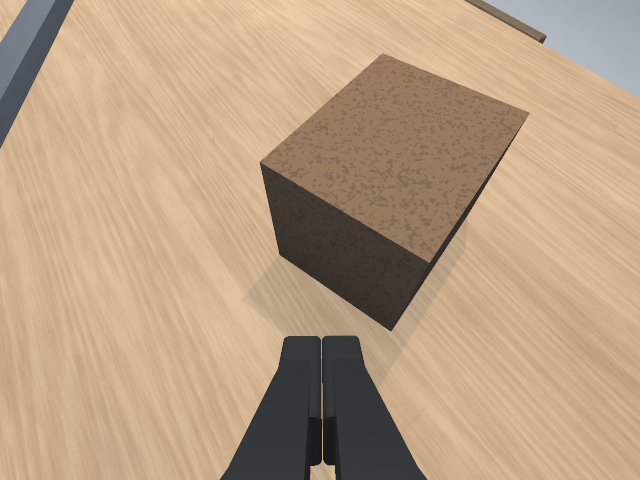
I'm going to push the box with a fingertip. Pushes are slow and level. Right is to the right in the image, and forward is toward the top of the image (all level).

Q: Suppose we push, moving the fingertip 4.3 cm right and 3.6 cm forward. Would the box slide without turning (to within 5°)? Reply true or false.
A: false
